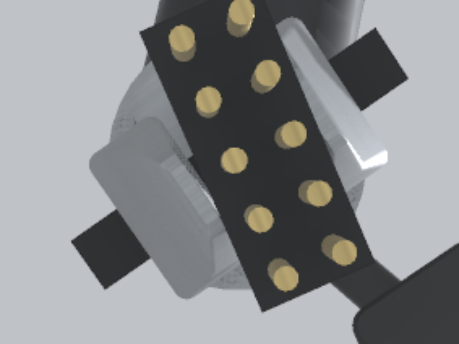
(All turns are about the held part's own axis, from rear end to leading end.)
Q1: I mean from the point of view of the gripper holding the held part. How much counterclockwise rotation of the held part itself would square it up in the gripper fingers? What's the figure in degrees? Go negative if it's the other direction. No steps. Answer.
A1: -10.7

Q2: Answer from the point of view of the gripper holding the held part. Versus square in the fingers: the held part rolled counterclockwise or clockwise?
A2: counterclockwise

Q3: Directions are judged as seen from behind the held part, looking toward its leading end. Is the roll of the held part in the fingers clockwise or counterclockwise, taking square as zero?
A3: counterclockwise

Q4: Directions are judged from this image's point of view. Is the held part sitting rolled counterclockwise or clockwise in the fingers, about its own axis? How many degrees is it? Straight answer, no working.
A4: 10.7 deg clockwise
